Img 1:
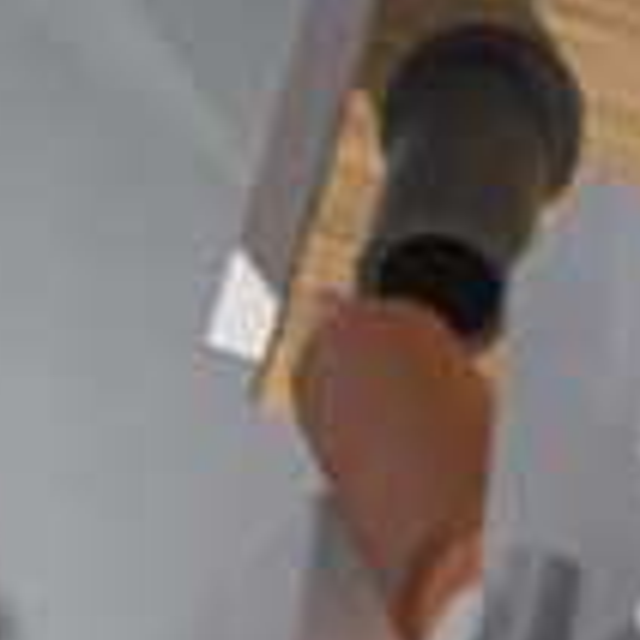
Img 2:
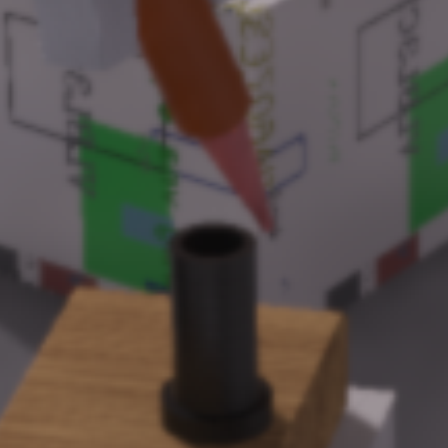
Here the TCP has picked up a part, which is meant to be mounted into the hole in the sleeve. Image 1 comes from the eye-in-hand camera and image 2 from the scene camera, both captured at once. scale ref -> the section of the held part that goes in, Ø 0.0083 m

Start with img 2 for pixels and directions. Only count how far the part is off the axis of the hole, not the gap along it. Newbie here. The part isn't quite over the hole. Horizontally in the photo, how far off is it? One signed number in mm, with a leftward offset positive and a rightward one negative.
-7.7 mm
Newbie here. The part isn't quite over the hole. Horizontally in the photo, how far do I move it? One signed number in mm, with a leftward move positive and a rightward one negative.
+7.7 mm
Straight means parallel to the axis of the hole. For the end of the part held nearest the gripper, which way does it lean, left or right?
left
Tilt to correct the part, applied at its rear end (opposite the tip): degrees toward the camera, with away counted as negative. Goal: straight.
-18°
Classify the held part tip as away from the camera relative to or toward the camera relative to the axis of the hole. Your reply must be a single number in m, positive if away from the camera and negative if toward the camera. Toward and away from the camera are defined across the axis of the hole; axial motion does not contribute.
0.0003
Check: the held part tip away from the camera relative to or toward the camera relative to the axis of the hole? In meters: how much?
away, 0.0003 m
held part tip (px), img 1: (325, 295)
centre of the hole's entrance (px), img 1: (437, 288)
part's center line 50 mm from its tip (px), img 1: (457, 515)
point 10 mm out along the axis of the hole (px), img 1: (417, 362)
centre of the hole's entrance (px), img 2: (212, 242)
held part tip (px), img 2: (267, 227)
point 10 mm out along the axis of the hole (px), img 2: (210, 177)
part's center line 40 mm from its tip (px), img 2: (175, 26)
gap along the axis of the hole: 0.0020 m
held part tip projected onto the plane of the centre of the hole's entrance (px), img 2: (268, 240)
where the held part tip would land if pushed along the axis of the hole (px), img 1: (330, 281)
